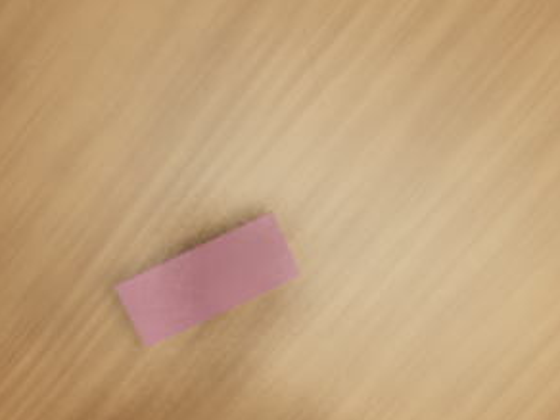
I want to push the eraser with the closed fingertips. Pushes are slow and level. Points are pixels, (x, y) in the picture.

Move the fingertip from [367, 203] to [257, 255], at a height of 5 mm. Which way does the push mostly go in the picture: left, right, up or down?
left

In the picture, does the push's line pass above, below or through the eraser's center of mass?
Through it

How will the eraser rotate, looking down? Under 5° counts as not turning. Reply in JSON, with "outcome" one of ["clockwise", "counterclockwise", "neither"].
{"outcome": "neither"}
